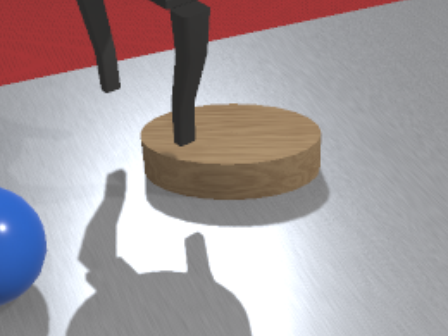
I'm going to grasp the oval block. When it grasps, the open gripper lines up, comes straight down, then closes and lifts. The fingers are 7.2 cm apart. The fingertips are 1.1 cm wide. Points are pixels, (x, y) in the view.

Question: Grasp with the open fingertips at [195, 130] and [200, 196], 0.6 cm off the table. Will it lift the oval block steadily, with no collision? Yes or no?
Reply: Yes
